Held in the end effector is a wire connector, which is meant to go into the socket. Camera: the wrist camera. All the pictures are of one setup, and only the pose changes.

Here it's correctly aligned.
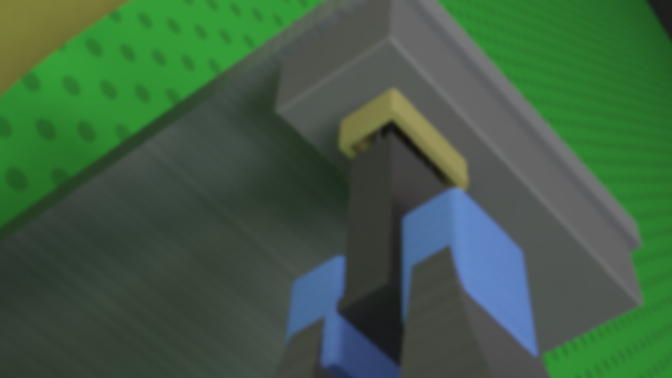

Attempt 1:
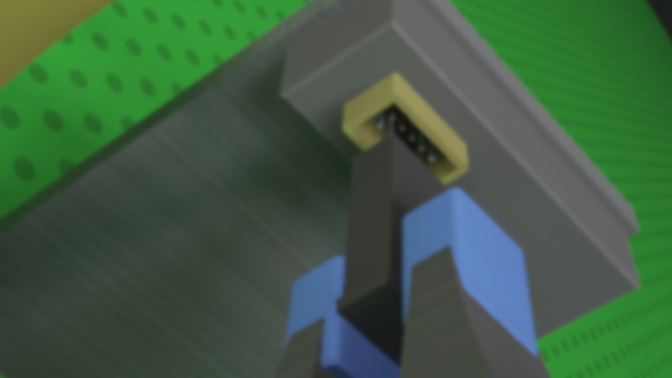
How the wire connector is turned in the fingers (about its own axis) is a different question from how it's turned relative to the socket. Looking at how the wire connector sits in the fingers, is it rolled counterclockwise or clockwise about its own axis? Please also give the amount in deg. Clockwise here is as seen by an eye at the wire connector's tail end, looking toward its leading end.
0 deg
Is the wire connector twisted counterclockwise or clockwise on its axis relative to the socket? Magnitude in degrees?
0 deg
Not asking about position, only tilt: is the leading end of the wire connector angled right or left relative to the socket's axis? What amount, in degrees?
0 deg
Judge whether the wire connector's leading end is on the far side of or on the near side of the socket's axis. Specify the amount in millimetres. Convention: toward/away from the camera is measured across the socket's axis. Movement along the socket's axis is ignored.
Near side, 0.1 mm
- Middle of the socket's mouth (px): (406, 148)
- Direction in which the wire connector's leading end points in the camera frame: [0.01, -0.48, 0.88]

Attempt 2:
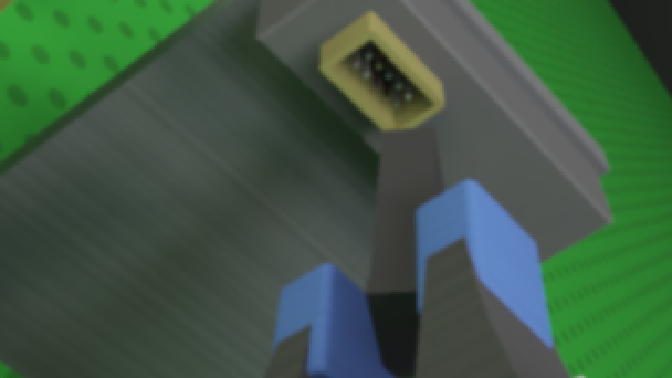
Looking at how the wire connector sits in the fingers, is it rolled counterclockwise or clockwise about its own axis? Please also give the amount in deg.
Clockwise, 30 deg
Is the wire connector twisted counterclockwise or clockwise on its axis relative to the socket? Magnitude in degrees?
Clockwise, 30 deg
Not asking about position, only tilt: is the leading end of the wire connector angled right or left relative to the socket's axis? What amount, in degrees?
Right, 6 deg
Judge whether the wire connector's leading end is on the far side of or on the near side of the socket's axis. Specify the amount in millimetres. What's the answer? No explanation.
Far side, 5.6 mm
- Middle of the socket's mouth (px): (383, 86)
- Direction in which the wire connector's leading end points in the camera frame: [0.05, -0.55, 0.83]

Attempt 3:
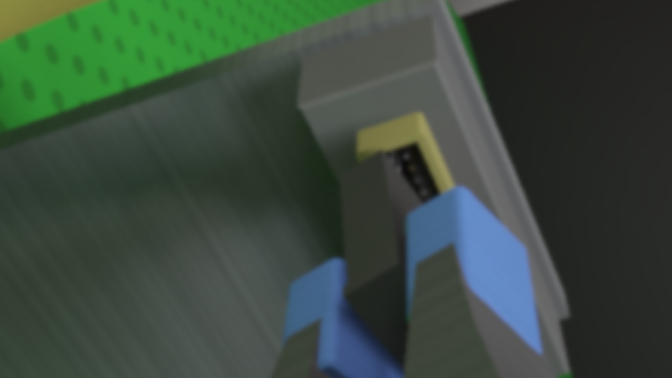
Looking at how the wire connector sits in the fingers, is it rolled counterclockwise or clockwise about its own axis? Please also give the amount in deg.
Clockwise, 6 deg
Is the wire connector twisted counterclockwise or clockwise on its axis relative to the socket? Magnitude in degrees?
Counterclockwise, 12 deg
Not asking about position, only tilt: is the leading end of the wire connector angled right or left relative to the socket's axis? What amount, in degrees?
Left, 4 deg
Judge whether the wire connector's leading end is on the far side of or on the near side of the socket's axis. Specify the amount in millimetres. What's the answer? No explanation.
Near side, 0.5 mm
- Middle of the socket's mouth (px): (410, 189)
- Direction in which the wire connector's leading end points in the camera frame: [-0.09, -0.32, 0.94]

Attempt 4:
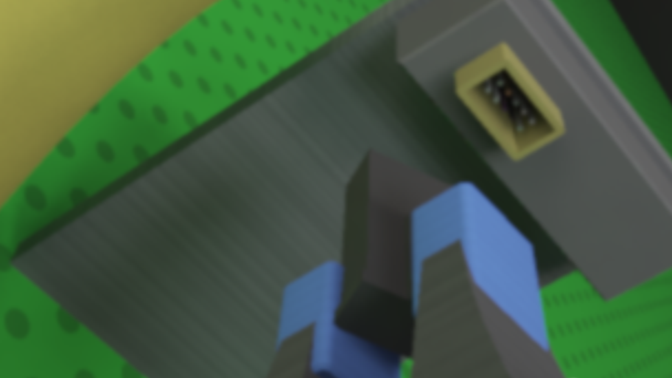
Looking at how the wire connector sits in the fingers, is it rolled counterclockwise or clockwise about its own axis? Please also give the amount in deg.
Counterclockwise, 23 deg
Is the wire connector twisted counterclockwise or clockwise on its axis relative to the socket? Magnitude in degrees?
Counterclockwise, 25 deg
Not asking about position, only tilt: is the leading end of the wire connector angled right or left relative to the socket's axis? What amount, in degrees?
Left, 1 deg
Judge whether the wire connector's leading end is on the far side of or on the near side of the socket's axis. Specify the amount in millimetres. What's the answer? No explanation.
Near side, 5.4 mm
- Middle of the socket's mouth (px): (511, 111)
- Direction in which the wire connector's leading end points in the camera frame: [-0.01, -0.39, 0.92]

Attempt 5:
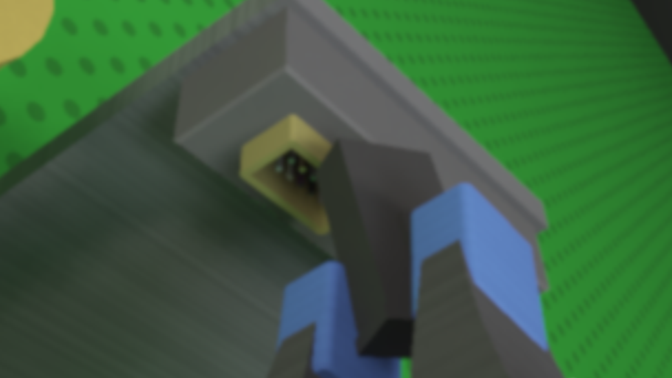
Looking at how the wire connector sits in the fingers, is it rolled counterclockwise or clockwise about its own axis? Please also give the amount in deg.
Counterclockwise, 23 deg
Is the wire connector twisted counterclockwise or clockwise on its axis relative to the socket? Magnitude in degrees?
Counterclockwise, 23 deg
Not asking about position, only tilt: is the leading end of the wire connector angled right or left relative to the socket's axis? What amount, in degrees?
Left, 11 deg
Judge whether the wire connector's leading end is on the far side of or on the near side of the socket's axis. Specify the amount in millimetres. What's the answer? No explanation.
Near side, 7.1 mm
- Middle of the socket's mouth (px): (307, 189)
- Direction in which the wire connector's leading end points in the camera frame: [-0.26, -0.62, 0.74]

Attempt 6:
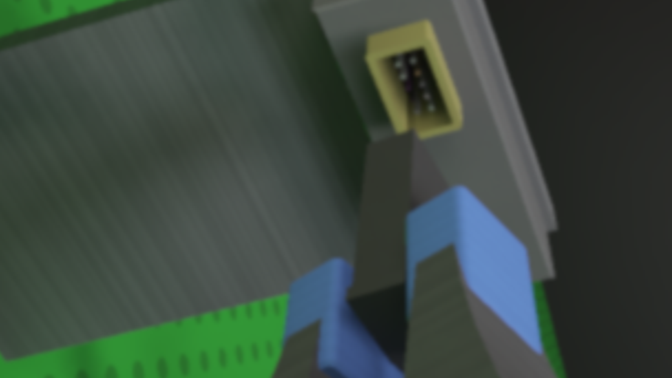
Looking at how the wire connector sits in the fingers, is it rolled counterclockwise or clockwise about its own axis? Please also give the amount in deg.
Clockwise, 12 deg
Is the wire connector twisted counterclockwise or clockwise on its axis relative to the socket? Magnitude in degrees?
Counterclockwise, 8 deg
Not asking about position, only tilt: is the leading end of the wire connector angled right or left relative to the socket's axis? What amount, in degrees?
Right, 3 deg
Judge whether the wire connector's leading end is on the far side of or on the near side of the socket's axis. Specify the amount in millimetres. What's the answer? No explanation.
Far side, 1.9 mm
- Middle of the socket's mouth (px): (415, 92)
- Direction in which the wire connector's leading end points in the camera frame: [0.05, -0.51, 0.86]

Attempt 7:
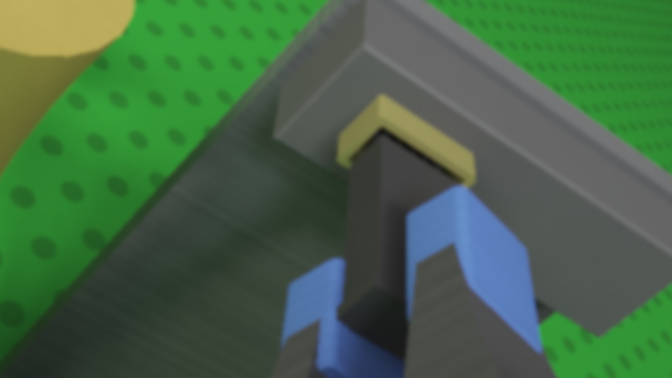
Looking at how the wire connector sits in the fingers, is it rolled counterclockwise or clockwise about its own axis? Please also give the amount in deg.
Counterclockwise, 13 deg
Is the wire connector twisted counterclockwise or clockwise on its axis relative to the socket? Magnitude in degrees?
0 deg
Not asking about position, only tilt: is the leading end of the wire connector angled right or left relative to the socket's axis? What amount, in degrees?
0 deg
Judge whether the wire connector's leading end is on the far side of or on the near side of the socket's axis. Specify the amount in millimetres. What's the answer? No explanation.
0.0 mm
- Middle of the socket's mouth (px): (407, 169)
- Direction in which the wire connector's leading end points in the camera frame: [0.00, -0.48, 0.88]
